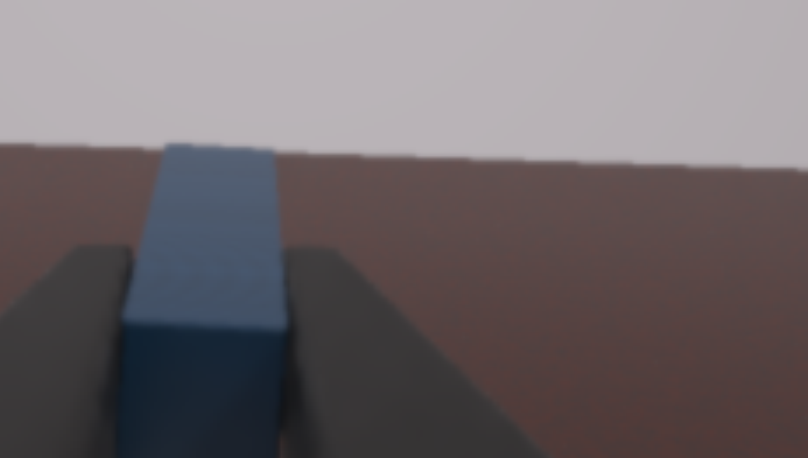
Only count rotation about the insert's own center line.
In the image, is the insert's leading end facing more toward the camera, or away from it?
away
